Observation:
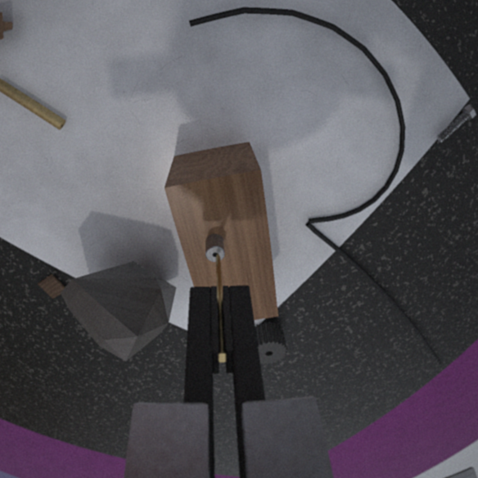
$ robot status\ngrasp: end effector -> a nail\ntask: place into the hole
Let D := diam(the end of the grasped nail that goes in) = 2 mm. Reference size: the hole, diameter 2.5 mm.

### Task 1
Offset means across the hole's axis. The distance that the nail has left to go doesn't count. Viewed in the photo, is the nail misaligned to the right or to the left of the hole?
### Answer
Right
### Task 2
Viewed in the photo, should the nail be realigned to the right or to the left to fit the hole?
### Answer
Left
